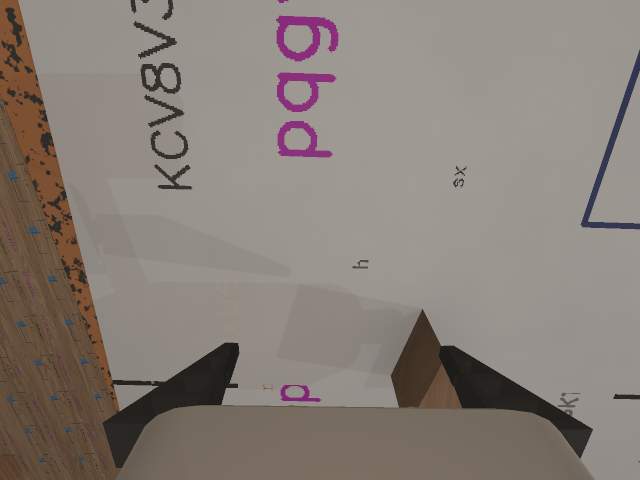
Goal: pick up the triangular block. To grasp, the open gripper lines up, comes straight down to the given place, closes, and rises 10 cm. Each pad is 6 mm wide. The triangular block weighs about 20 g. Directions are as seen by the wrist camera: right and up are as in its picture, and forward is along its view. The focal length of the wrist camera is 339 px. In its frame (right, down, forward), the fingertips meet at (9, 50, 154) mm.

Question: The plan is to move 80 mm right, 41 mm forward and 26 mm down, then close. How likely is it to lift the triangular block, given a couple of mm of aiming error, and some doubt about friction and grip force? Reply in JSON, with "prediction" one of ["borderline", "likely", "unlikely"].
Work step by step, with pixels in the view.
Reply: Open fingertips: (395, 369) and (553, 372)
Their height above the table: 15 mm
Way in: clear.
The fingers overlap it by 25 mm from their tips.
Width at the pads: 28 mm
Once gripped, the pads press on it about 20° from head-on.
Weight: about 20 g
Center of mass: (428, 378), 1 mm horizontally from the middle of where it's gripped
The pads can hold that.
Answer: {"prediction": "likely"}
